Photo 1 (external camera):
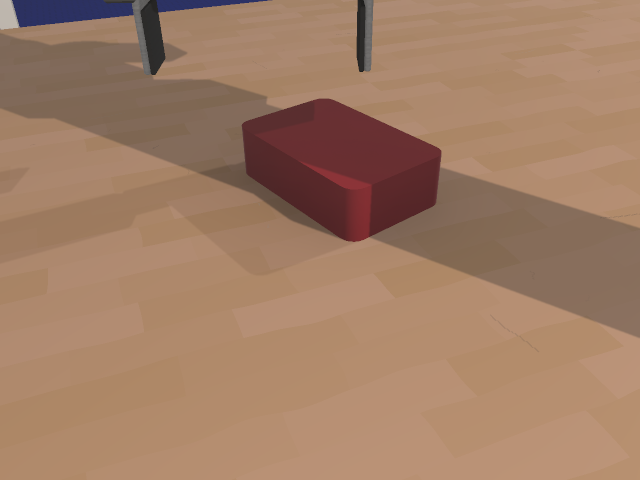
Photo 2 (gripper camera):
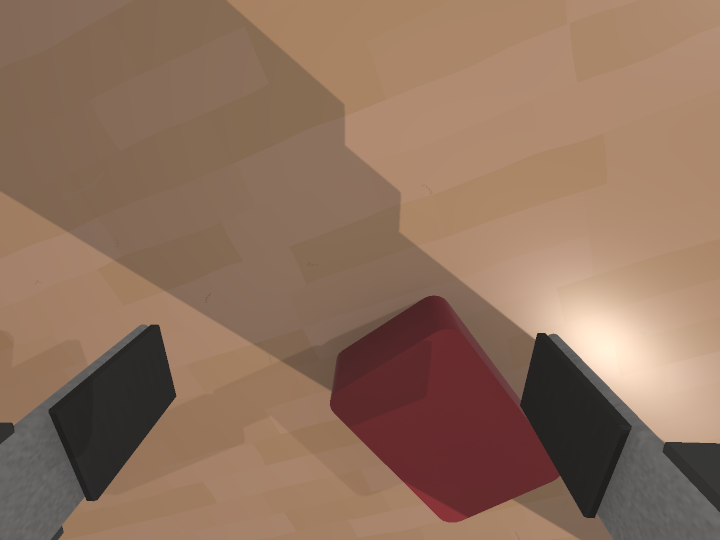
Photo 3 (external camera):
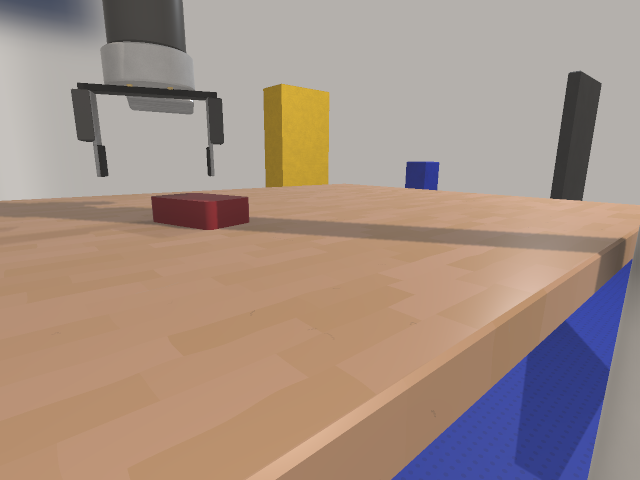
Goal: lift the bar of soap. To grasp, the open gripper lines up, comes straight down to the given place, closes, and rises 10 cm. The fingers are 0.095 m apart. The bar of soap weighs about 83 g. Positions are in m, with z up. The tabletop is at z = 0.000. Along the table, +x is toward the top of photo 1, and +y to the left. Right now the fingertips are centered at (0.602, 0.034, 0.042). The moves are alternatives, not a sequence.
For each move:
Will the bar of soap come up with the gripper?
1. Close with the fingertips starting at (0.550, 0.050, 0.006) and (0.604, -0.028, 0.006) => Yes
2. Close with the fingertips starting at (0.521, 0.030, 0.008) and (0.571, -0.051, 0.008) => Yes
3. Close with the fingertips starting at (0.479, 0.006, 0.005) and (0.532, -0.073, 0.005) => No
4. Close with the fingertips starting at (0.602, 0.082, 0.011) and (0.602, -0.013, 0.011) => No
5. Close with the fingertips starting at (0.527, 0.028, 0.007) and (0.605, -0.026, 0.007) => Yes
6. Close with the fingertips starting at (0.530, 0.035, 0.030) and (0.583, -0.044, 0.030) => No
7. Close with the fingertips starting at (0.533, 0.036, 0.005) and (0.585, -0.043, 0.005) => Yes
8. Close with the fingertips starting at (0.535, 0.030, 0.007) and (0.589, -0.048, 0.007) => Yes
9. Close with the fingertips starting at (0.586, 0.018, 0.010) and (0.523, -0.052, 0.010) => No
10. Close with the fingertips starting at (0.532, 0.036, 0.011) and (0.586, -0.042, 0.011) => Yes
